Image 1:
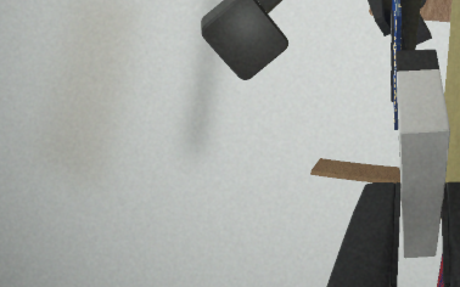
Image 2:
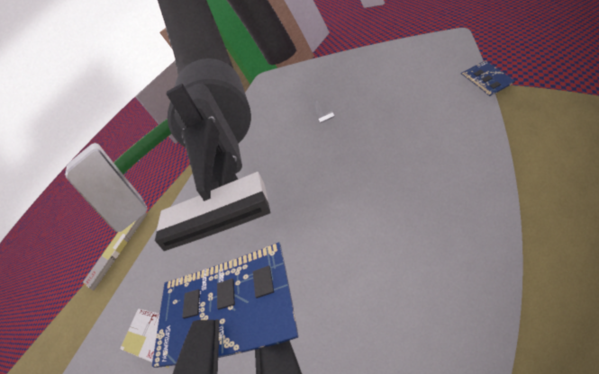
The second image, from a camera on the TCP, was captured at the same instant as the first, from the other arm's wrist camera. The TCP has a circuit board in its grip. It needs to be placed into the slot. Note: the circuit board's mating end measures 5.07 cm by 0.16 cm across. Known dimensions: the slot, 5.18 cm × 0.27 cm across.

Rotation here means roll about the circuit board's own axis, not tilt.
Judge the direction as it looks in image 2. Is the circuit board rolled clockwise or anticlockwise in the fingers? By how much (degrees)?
anticlockwise, 26 degrees
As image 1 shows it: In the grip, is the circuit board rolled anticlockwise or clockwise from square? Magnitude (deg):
clockwise, 26 degrees
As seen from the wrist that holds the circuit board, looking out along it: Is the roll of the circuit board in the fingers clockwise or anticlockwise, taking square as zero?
anticlockwise
